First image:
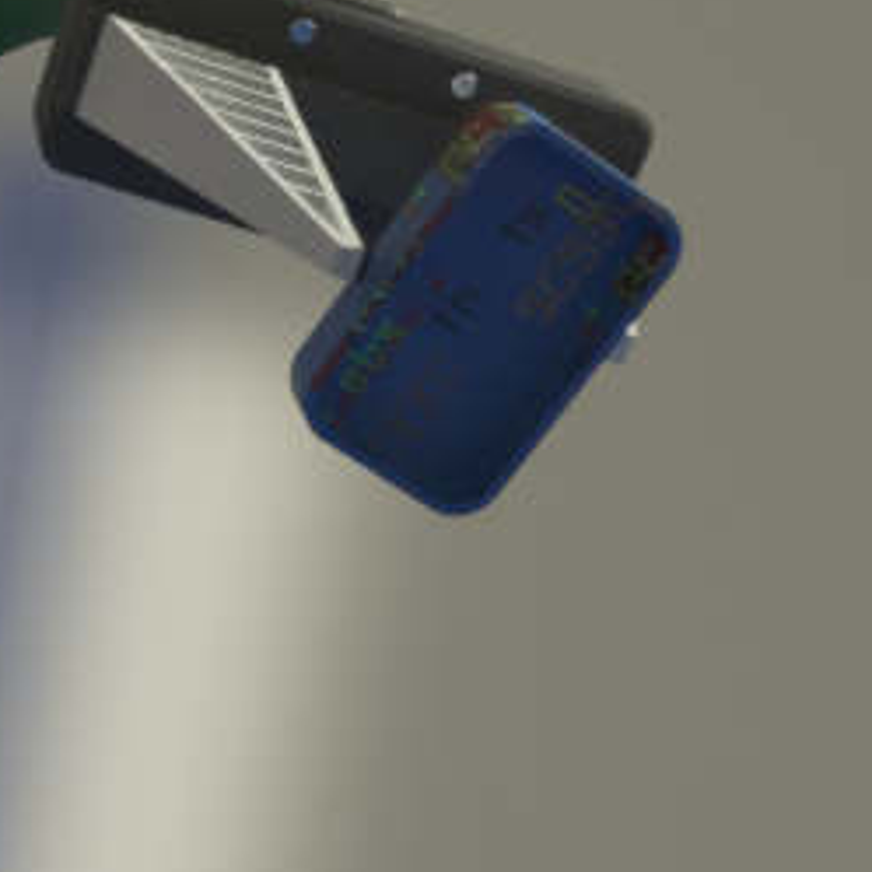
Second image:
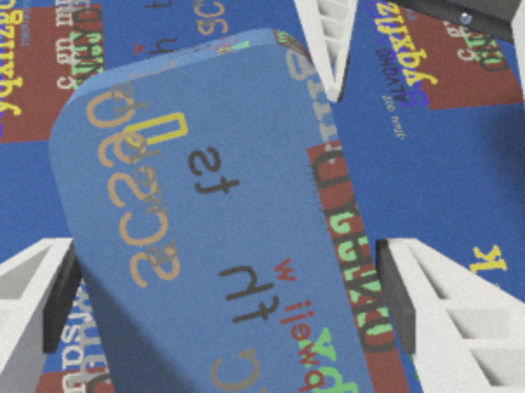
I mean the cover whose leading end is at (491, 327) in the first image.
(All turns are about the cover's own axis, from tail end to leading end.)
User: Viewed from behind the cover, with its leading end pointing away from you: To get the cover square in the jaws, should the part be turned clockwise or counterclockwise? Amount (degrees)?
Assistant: Clockwise, 15.7°

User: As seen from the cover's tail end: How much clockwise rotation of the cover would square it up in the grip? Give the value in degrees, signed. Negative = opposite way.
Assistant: 15.7

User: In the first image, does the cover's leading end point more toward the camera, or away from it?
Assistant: Toward

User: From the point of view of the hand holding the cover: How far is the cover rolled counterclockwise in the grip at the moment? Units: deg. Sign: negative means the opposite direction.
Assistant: 15.7

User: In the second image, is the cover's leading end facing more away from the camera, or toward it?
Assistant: Away
